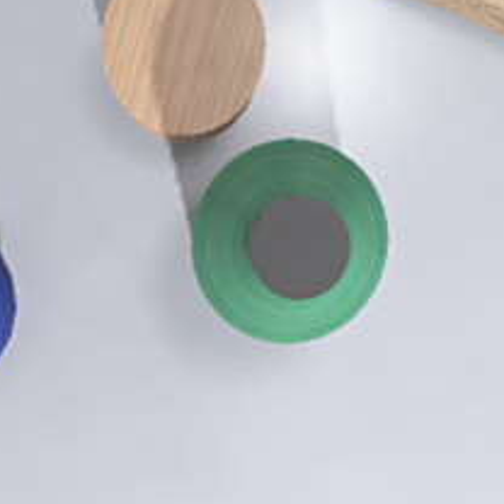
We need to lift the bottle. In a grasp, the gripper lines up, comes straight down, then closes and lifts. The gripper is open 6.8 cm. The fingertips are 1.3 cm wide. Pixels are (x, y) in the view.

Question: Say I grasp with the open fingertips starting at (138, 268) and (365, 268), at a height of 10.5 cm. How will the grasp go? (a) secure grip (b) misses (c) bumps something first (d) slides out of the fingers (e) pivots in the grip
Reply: a
